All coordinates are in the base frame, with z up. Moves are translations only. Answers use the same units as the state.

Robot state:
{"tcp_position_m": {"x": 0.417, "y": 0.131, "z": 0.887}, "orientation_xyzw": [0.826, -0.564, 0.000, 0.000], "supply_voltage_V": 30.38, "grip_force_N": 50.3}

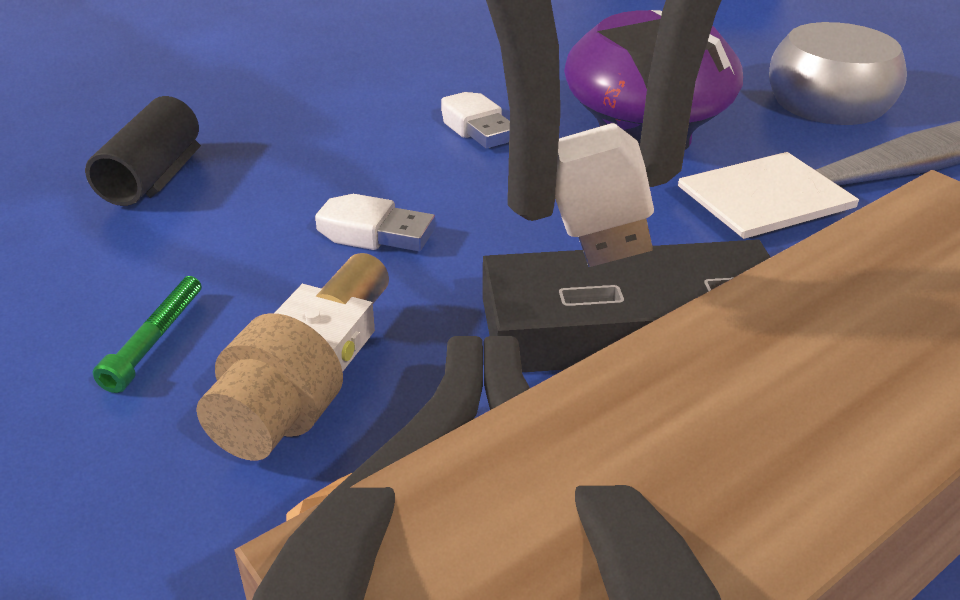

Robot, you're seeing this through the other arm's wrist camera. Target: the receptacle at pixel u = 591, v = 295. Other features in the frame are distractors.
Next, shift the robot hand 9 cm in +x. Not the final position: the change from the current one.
{"x": 0.090, "y": 0.000, "z": 0.000}
